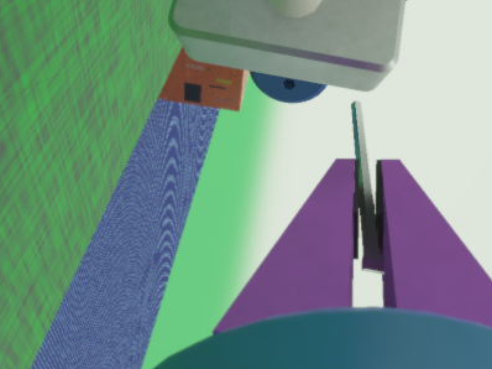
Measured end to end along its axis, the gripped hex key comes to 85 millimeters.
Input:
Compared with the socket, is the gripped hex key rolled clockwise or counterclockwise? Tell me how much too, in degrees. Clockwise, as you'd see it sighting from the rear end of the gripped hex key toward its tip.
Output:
Can't tell exactly from this view: probably between 24.0° clockwise and 6.0° counterclockwise. A closer look or another angle would help.
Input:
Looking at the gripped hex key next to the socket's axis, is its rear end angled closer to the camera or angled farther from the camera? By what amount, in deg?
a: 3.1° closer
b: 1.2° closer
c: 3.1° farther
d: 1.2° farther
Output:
a
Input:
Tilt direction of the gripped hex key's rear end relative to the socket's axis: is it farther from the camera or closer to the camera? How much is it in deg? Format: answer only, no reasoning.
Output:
Closer, 3.1°
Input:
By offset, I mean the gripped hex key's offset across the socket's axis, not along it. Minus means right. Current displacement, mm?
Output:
-28.9 mm
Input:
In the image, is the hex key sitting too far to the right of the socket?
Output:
Yes
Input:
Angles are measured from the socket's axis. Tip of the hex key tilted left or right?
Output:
Left
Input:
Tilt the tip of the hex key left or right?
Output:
Right
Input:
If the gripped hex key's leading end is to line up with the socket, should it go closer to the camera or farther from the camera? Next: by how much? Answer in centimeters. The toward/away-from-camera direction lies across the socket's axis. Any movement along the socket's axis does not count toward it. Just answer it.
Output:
Closer, 0.27 cm
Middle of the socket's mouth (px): (288, 84)
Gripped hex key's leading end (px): (356, 104)
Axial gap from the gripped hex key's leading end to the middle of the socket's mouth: 0.53 cm
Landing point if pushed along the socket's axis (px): (356, 98)
